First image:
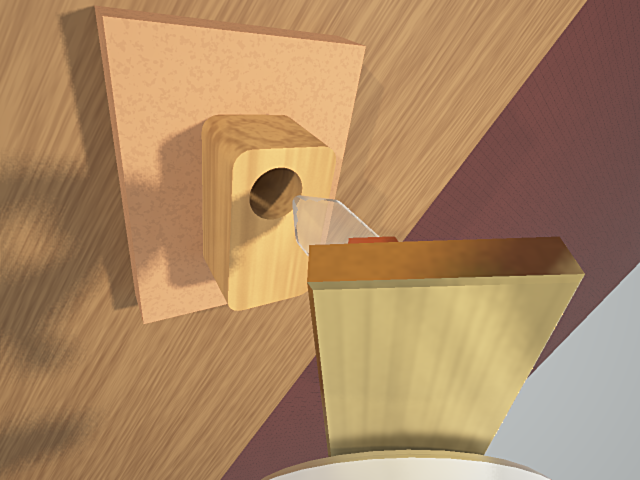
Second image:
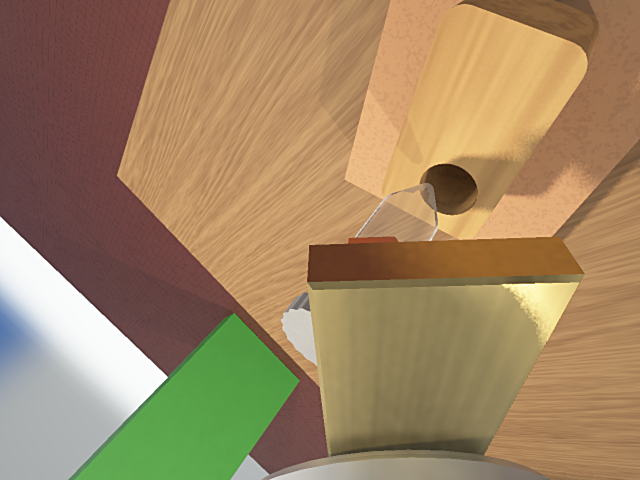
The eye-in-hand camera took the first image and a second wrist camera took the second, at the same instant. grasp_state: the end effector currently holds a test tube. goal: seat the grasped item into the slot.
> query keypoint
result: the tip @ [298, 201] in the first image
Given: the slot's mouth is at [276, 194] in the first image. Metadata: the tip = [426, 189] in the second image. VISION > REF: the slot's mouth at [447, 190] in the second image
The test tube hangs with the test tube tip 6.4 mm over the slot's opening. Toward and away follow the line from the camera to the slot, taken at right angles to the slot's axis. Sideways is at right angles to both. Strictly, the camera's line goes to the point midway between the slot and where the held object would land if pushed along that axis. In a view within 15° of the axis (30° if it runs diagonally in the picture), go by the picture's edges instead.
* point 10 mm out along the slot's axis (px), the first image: [287, 206]
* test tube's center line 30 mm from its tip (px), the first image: [334, 239]
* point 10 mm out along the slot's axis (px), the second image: [439, 203]
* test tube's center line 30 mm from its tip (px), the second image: [397, 233]
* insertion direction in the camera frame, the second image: [0.52, -0.59, 0.61]
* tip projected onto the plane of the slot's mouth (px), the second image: [432, 181]
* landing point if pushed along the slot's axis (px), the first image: [291, 194]
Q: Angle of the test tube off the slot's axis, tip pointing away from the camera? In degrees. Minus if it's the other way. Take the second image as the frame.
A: -1
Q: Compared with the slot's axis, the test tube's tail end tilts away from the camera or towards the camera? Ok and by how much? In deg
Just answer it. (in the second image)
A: away, 1 deg
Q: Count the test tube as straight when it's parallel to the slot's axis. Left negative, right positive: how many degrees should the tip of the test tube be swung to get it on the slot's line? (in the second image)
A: 2°
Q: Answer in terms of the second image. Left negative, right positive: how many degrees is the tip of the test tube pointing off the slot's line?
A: -2°
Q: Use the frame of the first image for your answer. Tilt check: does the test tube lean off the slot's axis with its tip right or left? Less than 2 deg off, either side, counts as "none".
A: none
